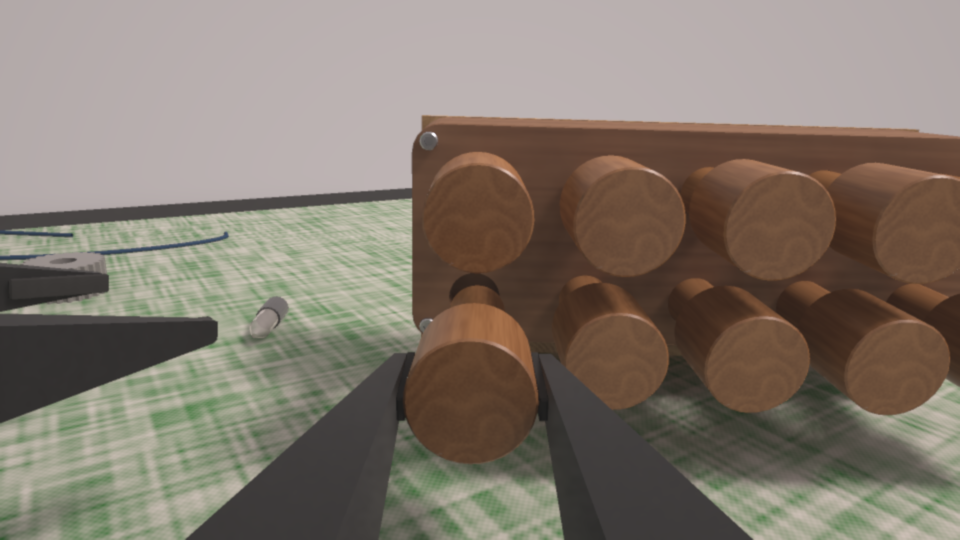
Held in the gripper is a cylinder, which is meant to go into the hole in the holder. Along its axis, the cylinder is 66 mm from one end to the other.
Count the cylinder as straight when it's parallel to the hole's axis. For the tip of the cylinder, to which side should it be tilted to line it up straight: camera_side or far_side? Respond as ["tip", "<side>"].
["tip", "camera_side"]
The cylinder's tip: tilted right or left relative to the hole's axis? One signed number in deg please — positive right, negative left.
1
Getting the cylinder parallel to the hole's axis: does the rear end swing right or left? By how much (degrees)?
1° right
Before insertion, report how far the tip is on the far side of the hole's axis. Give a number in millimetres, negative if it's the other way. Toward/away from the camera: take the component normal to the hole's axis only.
-2.3
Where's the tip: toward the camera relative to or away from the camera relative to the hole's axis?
Toward
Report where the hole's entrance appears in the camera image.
[474, 297]
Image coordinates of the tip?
[477, 312]
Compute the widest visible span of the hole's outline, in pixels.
50
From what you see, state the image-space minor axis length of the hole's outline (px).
47
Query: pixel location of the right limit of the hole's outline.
[499, 296]
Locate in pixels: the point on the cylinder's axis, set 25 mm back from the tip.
[475, 338]
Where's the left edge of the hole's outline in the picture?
[449, 297]
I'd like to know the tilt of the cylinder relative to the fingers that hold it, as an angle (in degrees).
4
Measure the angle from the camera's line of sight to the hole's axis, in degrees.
19
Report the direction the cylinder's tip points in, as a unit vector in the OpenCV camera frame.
[0.02, -0.21, 0.98]
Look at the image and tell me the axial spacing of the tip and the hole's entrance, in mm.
21.5
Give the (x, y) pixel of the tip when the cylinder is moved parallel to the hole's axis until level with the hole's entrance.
[477, 290]
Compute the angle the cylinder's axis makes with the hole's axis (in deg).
4
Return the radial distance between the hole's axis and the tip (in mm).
2.5
